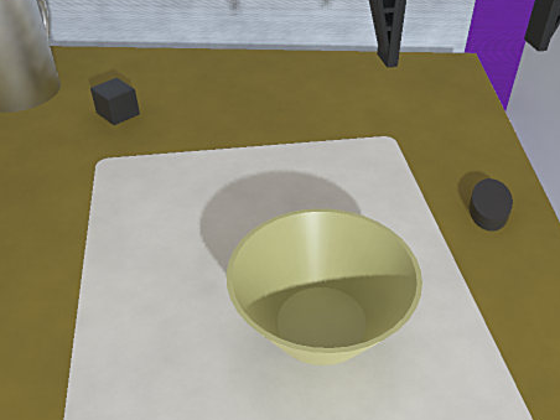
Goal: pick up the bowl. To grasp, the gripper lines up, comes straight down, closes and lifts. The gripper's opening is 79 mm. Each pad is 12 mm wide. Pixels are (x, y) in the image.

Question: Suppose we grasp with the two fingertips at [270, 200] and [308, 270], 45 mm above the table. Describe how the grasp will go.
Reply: It swings in the fingers, since they grip too far from its center of mass.
